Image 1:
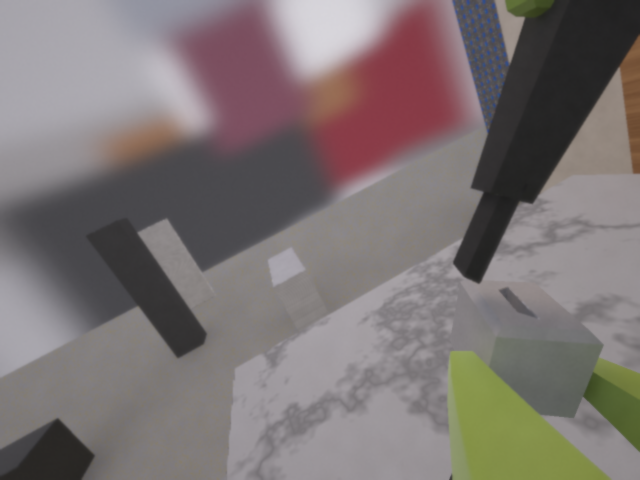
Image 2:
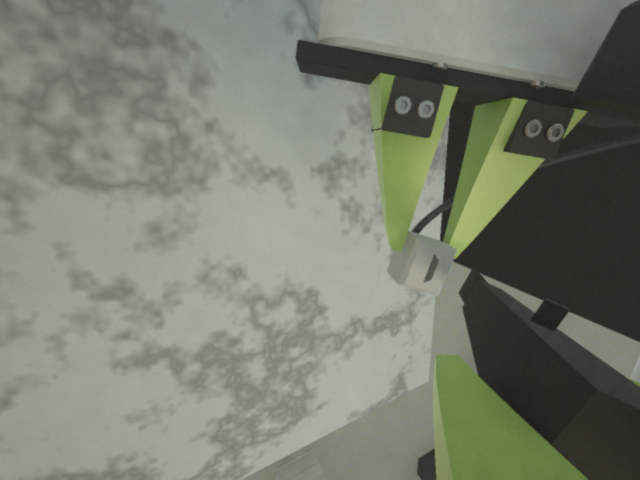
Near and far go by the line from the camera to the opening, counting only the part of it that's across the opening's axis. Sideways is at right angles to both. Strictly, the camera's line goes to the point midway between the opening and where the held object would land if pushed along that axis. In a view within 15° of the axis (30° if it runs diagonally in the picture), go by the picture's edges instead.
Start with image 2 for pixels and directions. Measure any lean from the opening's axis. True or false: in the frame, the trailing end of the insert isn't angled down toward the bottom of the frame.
False

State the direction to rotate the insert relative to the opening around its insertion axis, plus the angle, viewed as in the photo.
counterclockwise, 3°

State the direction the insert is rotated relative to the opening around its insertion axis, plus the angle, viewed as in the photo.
clockwise, 3°

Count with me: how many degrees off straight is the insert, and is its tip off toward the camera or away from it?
13 degrees, away from the camera.

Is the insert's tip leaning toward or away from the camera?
It's leaning away from the camera.

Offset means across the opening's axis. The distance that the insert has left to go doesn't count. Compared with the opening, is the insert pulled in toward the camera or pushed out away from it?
Pushed out
